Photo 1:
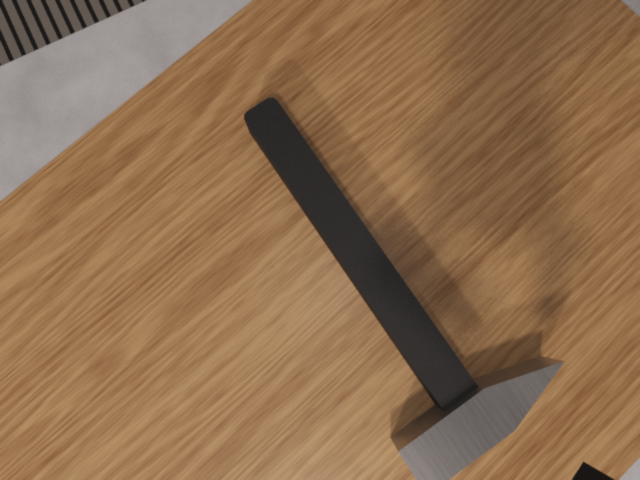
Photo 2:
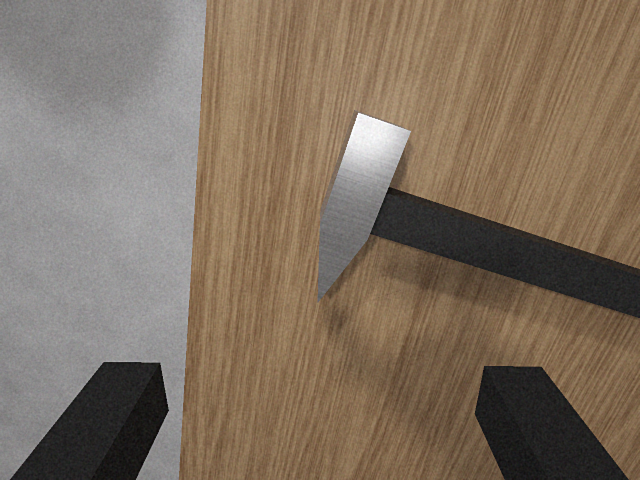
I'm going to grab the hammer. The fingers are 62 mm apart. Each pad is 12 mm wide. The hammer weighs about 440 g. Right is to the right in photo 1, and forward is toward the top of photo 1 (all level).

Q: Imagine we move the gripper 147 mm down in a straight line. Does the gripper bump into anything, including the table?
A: Yes.
